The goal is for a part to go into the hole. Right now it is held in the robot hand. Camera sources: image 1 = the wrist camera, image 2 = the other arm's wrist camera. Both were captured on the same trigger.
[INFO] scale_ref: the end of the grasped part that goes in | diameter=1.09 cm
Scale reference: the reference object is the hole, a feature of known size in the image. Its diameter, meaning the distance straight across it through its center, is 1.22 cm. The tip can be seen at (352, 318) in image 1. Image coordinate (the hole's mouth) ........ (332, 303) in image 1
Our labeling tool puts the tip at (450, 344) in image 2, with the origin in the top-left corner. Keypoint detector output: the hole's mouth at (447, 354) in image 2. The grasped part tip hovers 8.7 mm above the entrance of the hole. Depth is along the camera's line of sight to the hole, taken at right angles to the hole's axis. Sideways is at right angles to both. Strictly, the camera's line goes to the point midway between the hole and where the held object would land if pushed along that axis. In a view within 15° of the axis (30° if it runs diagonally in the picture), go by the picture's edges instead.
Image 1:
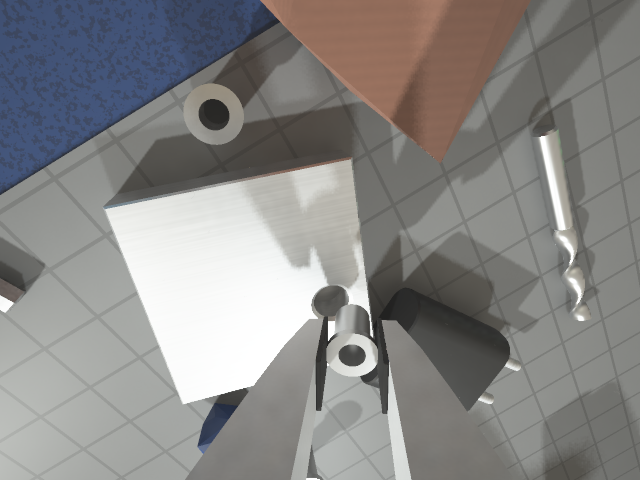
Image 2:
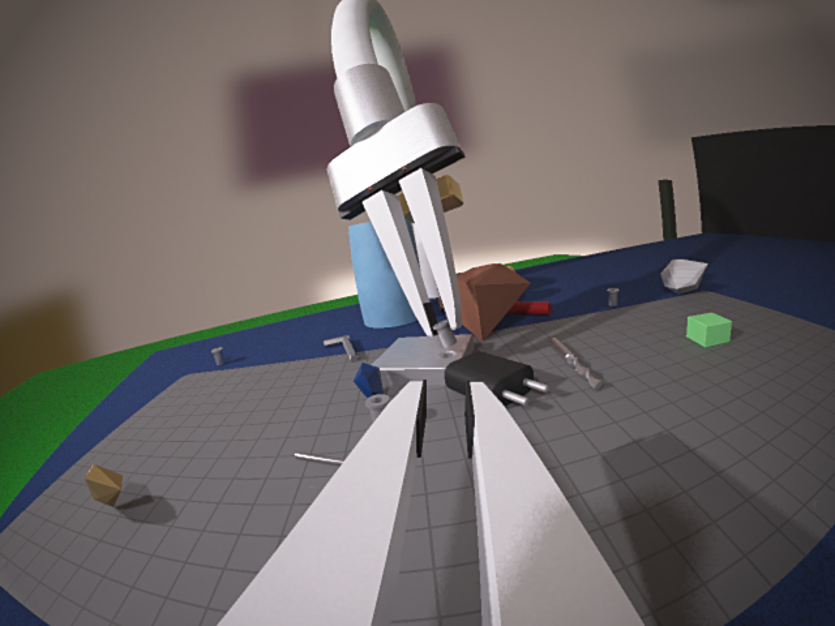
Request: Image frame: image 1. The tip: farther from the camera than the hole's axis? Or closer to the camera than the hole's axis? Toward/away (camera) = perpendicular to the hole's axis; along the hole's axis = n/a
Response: Farther
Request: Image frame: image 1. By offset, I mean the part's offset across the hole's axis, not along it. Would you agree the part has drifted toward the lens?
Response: No
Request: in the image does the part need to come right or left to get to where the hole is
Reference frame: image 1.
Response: left
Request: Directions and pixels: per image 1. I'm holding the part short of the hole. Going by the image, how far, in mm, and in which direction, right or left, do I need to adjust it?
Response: 4 mm, left
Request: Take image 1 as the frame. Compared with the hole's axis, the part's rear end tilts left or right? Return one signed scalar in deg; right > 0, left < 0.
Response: -15
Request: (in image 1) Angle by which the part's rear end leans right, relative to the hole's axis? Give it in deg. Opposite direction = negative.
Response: -15
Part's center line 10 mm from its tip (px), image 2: (445, 332)
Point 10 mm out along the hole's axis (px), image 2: (445, 342)
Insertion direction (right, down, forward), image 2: [0.15, 0.96, 0.23]
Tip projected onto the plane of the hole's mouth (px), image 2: (451, 355)
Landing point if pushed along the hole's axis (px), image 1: (345, 304)
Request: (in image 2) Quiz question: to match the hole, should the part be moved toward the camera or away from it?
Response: Away from it
